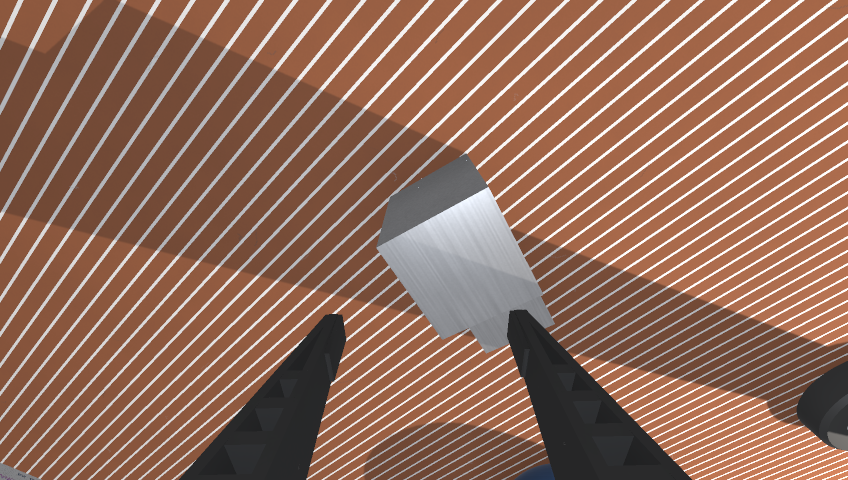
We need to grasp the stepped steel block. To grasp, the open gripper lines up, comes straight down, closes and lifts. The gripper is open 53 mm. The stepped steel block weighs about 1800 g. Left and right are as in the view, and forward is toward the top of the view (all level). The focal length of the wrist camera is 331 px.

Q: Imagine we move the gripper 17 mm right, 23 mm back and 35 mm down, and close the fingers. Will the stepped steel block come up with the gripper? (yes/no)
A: no
